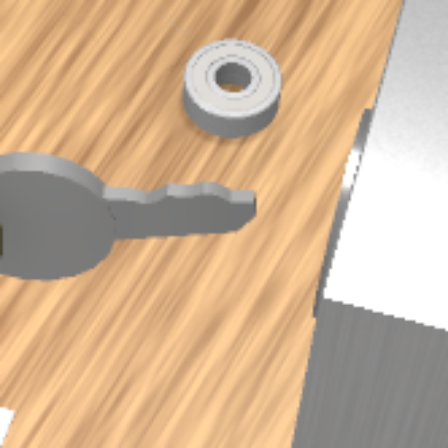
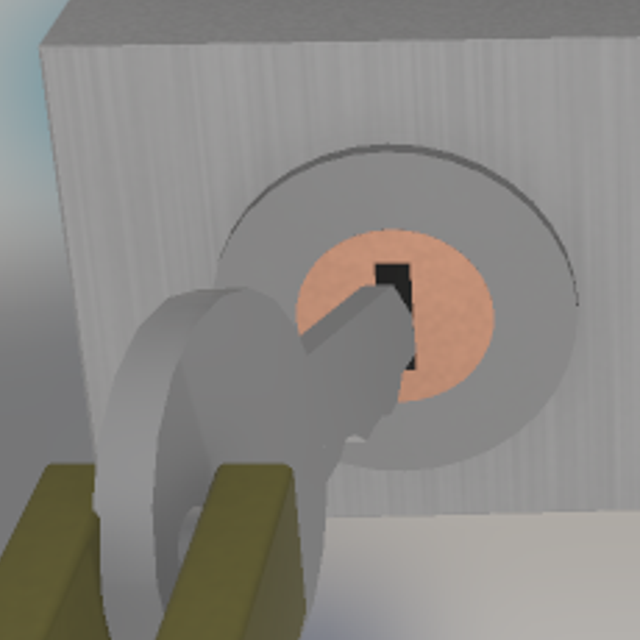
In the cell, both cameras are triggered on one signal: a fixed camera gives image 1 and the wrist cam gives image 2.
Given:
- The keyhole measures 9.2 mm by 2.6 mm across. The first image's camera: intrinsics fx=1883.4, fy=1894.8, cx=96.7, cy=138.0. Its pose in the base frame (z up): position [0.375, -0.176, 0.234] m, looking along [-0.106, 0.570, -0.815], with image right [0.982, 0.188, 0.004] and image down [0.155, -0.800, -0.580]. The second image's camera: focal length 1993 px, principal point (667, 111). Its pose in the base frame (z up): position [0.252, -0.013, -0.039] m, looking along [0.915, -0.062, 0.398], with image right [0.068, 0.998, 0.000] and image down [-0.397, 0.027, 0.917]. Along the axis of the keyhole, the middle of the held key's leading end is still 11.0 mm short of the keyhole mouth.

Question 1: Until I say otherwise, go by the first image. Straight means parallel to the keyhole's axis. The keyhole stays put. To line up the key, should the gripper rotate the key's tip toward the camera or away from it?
Rotate the tip 3° away from the camera.
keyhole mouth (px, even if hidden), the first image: (339, 212)
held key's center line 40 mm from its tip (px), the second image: (136, 574)
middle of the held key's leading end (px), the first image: (255, 202)
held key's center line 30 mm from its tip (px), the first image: (31, 218)

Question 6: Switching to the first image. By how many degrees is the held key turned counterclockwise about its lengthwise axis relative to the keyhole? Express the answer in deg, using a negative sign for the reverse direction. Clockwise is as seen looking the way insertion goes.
6

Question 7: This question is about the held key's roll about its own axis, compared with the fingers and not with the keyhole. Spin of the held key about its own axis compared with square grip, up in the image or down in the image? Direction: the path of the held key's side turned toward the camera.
up
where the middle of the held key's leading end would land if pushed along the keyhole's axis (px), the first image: (337, 224)
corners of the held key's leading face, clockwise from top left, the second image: (382, 316), (412, 315), (416, 352), (386, 353)
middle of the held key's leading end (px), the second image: (399, 334)
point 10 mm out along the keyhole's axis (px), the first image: (262, 192)
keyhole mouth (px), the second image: (395, 317)
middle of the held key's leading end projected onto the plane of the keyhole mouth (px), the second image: (411, 259)

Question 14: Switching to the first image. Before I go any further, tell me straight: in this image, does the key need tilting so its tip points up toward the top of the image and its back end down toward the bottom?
No

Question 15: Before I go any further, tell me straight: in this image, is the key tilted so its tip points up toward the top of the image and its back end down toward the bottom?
Yes
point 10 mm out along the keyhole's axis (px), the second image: (383, 387)

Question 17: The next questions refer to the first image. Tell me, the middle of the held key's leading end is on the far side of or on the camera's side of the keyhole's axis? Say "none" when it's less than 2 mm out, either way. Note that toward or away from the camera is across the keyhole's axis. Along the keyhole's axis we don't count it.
far side

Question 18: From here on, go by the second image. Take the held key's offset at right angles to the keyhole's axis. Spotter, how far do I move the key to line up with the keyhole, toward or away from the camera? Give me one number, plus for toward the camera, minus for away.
-5 mm

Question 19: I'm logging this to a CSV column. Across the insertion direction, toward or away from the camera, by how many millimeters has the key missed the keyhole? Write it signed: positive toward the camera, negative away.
5

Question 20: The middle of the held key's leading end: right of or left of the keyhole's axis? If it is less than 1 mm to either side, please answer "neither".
neither
